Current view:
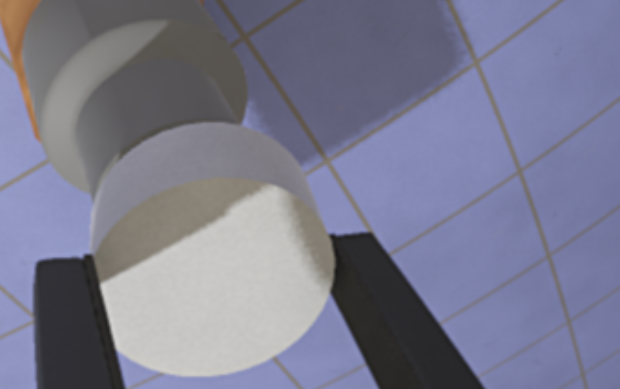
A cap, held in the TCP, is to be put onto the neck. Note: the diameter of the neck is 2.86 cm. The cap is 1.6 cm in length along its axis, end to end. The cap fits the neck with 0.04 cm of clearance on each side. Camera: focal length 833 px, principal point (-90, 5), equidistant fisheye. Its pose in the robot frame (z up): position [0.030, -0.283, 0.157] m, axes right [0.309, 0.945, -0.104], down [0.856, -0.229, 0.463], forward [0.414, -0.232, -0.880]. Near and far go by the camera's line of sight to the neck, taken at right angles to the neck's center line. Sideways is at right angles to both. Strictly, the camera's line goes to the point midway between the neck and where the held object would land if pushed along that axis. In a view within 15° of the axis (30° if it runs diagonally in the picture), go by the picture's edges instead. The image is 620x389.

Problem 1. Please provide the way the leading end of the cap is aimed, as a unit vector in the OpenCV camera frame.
[0.21, -0.32, 0.92]
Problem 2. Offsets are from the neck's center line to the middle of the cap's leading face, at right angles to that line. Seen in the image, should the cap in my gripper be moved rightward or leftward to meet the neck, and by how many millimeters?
Leftward, 1 mm
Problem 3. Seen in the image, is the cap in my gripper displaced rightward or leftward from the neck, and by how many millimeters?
Rightward, 1 mm
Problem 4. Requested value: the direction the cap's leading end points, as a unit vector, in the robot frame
[0.18, 0.06, -0.98]
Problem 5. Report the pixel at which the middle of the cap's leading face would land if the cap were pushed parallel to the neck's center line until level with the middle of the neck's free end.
(180, 171)
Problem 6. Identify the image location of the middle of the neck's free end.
(179, 193)
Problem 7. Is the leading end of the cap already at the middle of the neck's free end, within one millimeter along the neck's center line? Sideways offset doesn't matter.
no
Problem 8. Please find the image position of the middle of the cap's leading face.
(202, 222)
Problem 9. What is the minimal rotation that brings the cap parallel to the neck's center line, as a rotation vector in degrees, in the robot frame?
[-10, 10, -1]
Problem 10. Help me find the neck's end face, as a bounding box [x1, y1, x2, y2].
[99, 124, 256, 254]
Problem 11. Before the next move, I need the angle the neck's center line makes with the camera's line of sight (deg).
43
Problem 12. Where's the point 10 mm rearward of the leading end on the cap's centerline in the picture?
(208, 261)
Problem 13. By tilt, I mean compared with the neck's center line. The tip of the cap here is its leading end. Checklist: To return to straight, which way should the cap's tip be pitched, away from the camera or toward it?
The tip should be pitched 12° toward the camera.
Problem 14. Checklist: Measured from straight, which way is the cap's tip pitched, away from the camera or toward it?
The tip is pitched 12° away from the camera.
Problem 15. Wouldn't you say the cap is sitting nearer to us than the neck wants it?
Yes
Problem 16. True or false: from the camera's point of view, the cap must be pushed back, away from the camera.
True
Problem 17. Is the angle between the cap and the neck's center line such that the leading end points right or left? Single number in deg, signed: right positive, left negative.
8
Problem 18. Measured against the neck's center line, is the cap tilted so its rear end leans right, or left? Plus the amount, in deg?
8 degrees left
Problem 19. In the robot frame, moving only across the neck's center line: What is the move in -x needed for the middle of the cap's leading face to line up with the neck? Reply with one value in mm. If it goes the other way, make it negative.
-5
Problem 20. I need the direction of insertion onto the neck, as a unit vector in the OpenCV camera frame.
[0.00, -0.43, 0.90]
